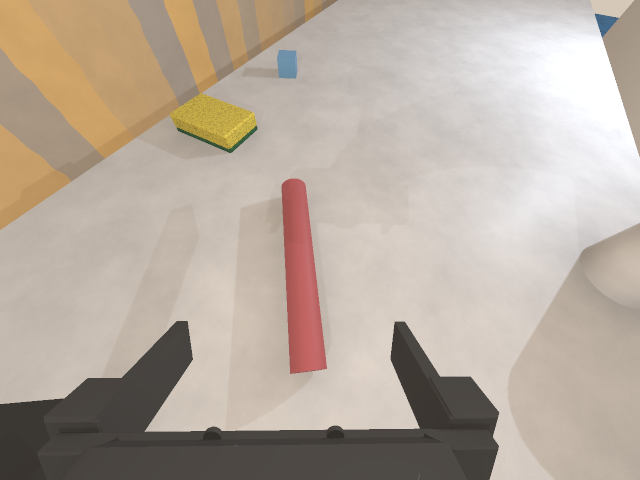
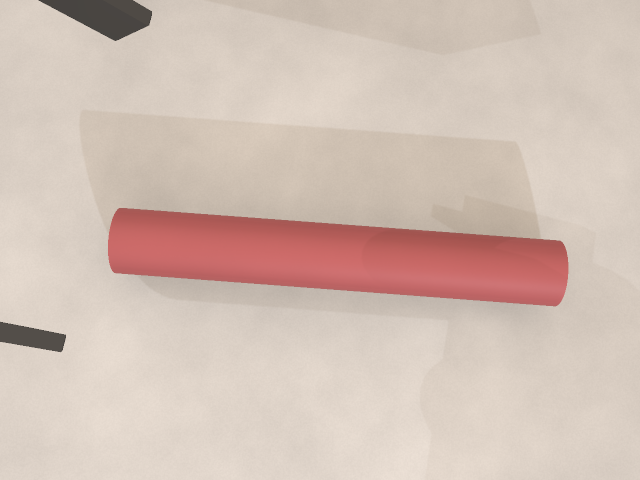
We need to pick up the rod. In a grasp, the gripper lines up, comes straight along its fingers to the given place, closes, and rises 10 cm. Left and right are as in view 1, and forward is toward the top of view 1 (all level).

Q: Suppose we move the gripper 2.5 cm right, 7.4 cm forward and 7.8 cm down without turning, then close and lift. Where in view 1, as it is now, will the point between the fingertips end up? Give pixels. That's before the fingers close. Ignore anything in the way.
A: (328, 269)

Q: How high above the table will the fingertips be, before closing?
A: 1.7 cm

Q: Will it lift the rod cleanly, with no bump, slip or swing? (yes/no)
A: yes

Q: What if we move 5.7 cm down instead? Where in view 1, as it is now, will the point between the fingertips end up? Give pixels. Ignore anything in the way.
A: (298, 350)

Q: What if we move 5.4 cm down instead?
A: (297, 350)

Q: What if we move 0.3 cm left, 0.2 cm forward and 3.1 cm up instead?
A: (281, 324)

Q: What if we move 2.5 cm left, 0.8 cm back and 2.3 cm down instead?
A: (251, 359)

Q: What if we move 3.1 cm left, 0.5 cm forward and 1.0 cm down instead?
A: (239, 332)

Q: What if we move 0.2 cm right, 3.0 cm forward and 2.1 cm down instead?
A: (300, 295)

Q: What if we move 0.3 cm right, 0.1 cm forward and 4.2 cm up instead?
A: (292, 323)
